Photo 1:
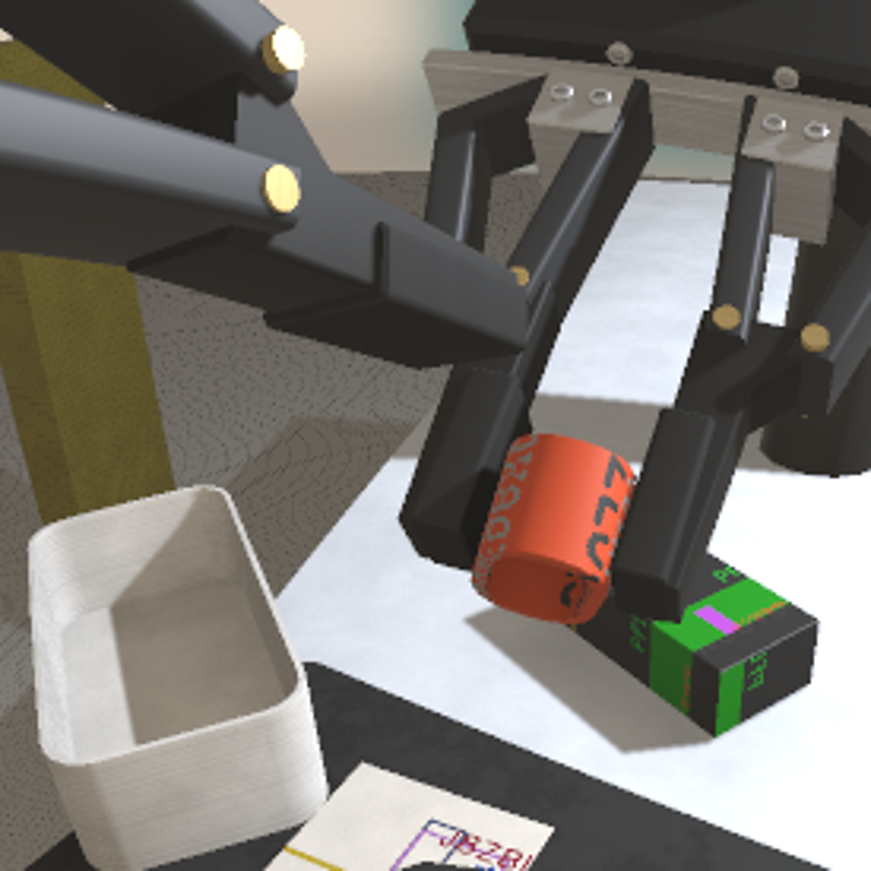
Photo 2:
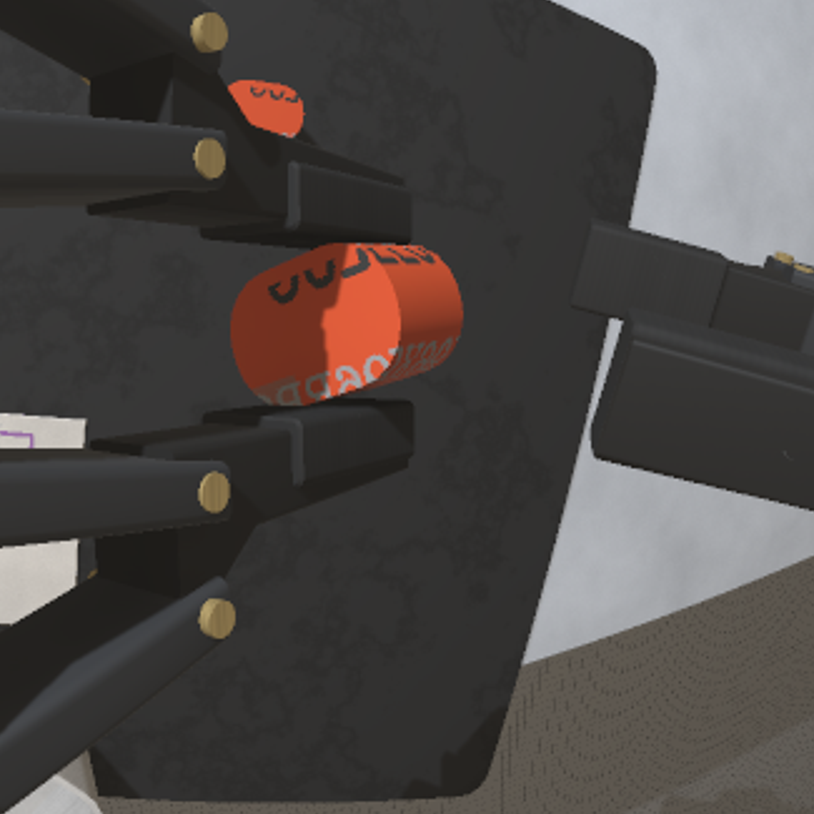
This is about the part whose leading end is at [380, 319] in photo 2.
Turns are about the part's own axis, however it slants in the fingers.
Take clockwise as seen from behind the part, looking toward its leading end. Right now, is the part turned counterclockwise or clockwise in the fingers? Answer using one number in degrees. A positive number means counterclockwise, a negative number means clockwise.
17
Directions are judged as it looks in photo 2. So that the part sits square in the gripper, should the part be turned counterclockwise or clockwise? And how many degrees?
clockwise, 17°
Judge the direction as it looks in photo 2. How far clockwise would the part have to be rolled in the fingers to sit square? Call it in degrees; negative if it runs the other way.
17
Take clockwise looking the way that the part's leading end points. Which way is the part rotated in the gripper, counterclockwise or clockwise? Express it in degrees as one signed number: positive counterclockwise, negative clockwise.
17
